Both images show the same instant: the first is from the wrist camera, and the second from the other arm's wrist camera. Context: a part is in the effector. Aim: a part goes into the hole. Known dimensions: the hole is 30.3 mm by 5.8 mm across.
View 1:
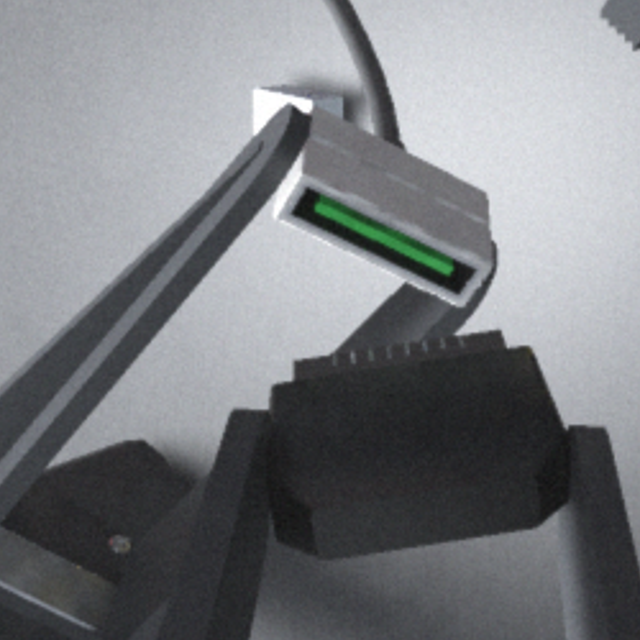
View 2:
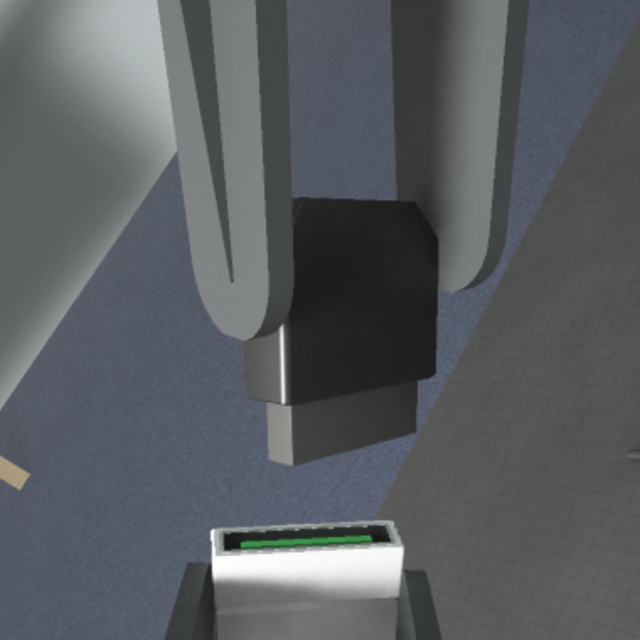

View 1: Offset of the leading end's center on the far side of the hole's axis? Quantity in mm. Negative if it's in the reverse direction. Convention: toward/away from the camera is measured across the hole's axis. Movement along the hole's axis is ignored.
6.7
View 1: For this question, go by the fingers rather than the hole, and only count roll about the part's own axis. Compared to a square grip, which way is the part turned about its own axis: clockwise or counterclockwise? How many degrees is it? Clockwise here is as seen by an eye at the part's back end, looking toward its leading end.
Counterclockwise, 9°
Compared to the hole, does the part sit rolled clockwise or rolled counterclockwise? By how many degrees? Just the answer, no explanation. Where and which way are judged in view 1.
Counterclockwise, 37°
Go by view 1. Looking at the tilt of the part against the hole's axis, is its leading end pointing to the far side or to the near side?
Far side
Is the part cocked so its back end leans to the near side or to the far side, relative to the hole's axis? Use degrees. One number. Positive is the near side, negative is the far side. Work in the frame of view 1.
11
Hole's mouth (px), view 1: [384, 242]
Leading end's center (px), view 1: [399, 360]
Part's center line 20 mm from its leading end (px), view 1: [412, 433]
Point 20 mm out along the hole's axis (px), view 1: [380, 319]
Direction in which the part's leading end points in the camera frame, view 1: [-0.07, -0.34, 0.94]
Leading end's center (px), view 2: [347, 446]
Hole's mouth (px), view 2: [306, 537]
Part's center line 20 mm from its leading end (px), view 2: [346, 324]
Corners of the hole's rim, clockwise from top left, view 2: [222, 533], [384, 525], [391, 542], [223, 550]
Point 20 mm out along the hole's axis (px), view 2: [309, 438]
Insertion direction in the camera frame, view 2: [-0.01, 0.89, 0.46]
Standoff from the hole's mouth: 20.7 mm
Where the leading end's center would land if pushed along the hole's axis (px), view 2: [341, 550]
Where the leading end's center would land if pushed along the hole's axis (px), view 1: [401, 278]
